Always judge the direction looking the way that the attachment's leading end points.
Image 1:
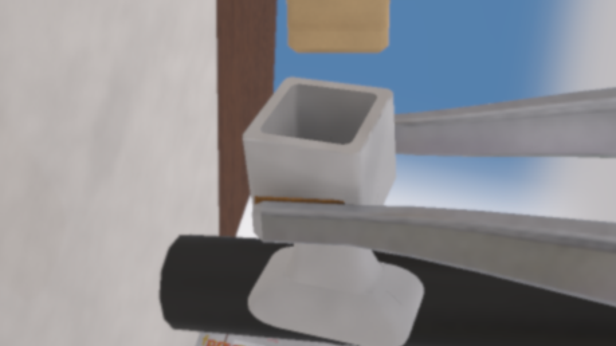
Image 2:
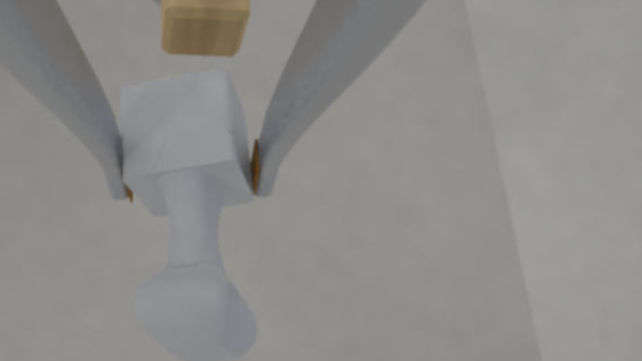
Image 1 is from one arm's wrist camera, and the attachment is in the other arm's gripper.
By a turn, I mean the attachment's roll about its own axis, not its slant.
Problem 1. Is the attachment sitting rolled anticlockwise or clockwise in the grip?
anticlockwise
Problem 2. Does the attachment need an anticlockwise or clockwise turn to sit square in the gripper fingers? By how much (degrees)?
clockwise, 13°
